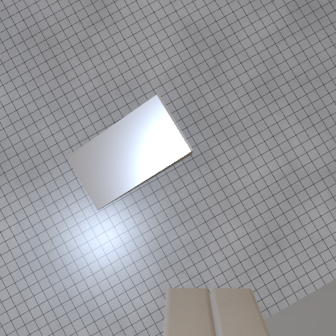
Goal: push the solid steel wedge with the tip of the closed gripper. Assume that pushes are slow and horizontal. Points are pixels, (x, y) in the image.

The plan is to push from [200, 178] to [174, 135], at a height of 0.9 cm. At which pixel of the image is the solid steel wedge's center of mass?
[140, 147]

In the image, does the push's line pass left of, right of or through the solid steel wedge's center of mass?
Right of it

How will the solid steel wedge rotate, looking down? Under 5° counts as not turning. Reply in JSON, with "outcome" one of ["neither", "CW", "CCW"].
{"outcome": "CCW"}
